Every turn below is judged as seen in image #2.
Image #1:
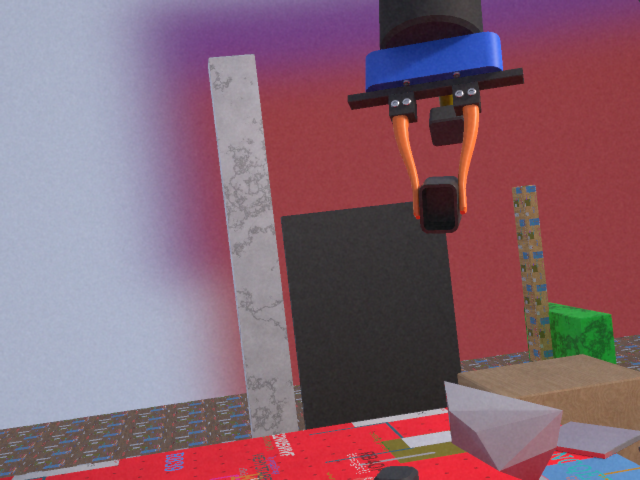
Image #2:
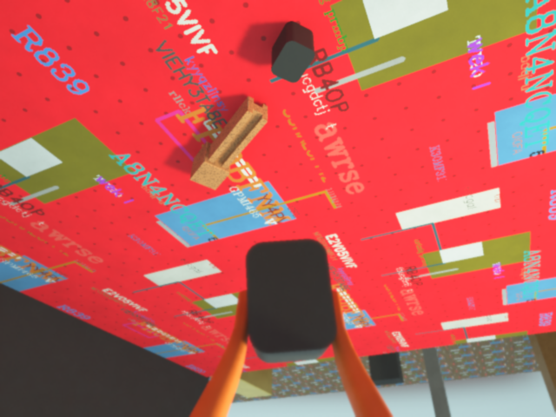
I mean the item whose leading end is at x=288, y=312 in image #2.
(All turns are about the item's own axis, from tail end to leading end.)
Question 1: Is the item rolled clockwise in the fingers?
no
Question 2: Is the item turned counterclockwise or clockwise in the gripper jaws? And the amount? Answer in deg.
counterclockwise, 5 degrees
